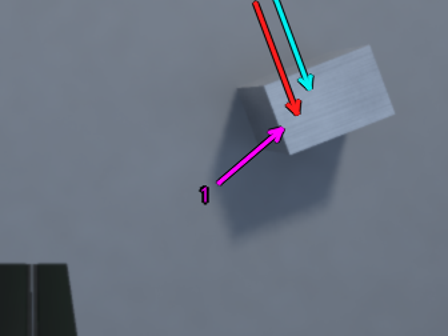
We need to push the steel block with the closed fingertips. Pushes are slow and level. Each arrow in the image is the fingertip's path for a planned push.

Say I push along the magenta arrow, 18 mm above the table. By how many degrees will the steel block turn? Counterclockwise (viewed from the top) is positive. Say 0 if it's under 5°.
0
